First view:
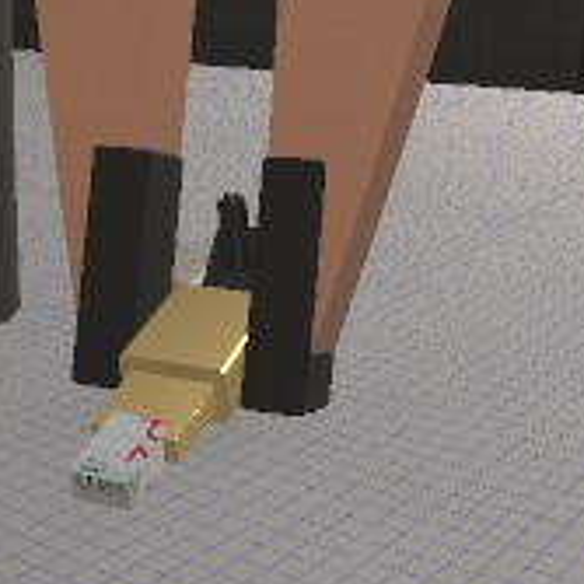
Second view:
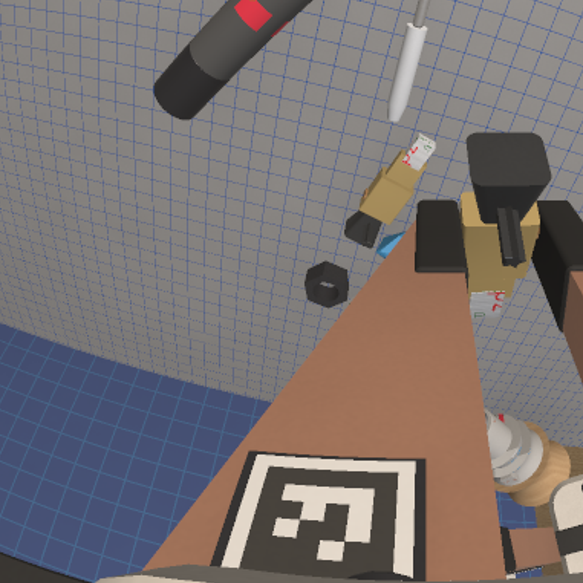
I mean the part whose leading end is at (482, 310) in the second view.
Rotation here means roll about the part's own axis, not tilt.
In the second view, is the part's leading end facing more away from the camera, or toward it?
Away
